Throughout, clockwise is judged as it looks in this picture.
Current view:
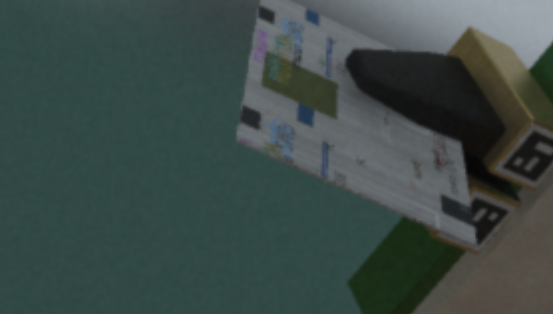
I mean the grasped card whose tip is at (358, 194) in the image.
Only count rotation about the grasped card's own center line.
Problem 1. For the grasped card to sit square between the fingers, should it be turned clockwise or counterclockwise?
clockwise
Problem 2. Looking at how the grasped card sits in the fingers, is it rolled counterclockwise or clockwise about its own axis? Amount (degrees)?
counterclockwise, 10°
